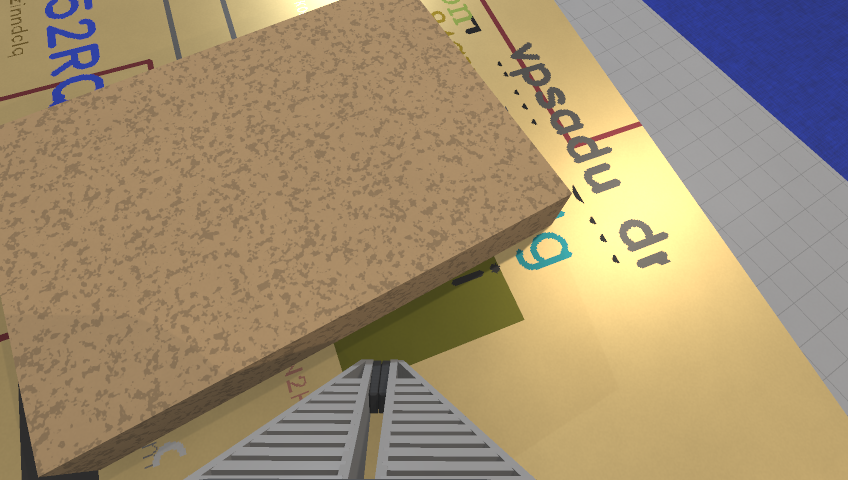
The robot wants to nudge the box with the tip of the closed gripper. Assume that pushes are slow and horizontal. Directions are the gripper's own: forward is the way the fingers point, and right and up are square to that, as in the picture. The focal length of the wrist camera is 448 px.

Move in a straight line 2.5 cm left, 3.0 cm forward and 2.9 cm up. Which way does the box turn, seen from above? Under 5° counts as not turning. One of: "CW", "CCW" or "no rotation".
no rotation

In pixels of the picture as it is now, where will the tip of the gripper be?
(310, 239)

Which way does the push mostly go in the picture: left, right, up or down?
up

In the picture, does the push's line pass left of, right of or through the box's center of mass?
Through it

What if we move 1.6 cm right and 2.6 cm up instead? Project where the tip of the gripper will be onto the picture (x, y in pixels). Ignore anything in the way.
(438, 290)

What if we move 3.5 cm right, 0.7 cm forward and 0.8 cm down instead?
(495, 375)

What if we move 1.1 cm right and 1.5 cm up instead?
(421, 325)

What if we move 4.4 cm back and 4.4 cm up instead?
(356, 328)
